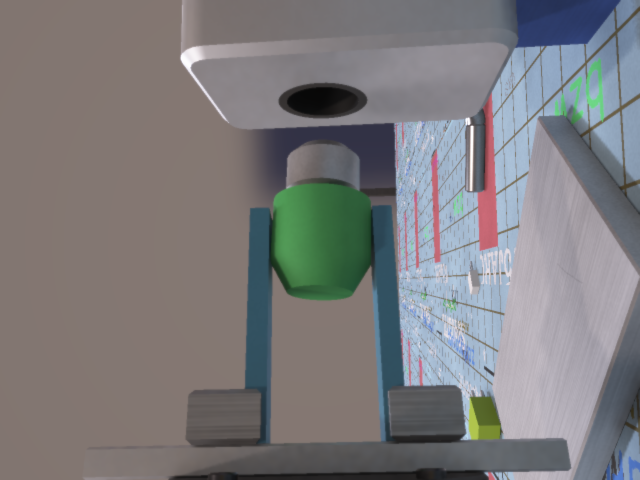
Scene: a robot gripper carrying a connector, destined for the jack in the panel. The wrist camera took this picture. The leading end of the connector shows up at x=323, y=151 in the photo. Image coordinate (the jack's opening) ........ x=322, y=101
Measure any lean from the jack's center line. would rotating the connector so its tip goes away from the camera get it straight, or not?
no
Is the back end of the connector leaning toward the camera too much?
Yes
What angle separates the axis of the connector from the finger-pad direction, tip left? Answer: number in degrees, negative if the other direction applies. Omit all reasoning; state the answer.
-3
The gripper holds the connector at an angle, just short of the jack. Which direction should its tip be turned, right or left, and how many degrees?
Left, 2 degrees
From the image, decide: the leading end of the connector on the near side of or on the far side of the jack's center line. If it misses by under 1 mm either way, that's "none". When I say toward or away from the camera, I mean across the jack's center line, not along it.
none
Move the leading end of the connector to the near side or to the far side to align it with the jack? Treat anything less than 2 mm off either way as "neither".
neither
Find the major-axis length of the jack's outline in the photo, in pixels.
72
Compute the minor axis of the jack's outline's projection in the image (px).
29
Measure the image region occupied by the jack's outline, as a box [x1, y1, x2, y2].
[286, 86, 358, 115]
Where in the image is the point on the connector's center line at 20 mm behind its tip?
x=321, y=227
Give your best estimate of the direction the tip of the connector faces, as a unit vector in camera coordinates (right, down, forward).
[0.03, -0.95, 0.32]
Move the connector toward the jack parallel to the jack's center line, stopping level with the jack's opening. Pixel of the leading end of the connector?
x=323, y=101
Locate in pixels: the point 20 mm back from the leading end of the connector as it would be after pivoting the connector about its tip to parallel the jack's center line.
x=324, y=230
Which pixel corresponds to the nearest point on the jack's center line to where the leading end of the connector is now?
x=323, y=151
